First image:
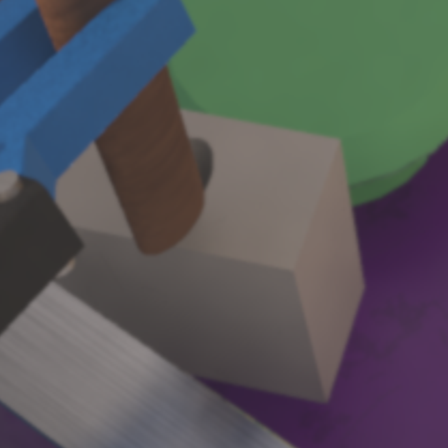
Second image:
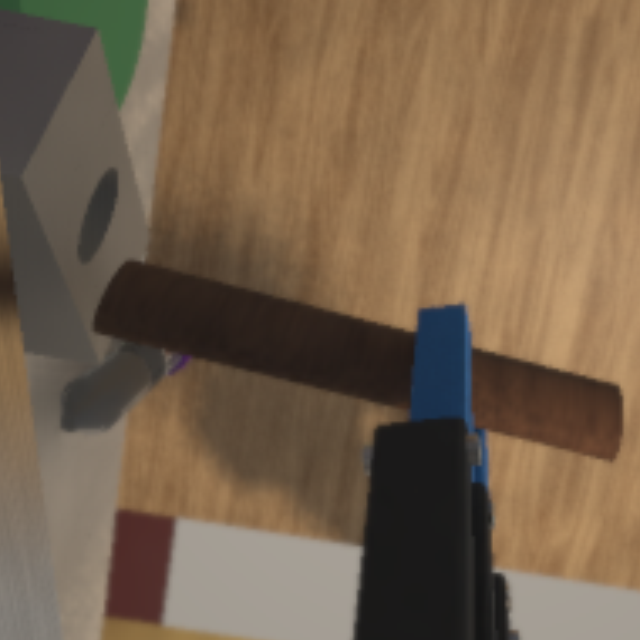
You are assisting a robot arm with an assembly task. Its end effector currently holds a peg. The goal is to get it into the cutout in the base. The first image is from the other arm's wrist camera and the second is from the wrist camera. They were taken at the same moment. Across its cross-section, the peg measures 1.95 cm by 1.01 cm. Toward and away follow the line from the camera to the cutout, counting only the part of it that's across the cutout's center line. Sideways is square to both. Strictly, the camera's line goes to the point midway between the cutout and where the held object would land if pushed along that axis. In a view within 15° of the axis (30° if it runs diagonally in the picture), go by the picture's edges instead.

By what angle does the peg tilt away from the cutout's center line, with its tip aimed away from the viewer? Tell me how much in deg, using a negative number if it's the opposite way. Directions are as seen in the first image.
+5
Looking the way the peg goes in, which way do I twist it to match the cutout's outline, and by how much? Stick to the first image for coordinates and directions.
Counterclockwise, 17°
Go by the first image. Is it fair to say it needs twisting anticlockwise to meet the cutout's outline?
Yes
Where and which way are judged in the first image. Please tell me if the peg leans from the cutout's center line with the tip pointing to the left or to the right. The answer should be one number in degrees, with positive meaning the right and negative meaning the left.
-1
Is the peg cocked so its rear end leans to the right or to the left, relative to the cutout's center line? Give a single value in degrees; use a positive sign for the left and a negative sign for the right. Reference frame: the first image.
-1
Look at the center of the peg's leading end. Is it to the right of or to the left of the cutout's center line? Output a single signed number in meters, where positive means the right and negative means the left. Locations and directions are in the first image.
-0.005
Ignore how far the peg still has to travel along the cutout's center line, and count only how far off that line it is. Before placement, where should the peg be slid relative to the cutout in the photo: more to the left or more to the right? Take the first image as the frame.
It should be slid more to the right.
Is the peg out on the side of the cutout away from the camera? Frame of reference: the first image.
No
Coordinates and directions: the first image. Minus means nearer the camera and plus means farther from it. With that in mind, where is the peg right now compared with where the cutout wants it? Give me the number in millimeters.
-14 mm
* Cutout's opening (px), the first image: (181, 177)
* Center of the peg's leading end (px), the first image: (171, 218)
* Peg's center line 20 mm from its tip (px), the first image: (153, 168)
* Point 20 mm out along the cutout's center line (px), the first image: (161, 121)
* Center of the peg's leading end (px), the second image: (114, 295)
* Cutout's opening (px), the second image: (99, 214)
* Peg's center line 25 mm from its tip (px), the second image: (243, 327)
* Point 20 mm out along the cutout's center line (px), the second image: (202, 233)
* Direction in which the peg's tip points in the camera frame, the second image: [-0.96, -0.25, -0.09]
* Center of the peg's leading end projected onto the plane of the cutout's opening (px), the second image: (78, 288)
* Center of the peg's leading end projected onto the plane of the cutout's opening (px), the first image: (177, 236)
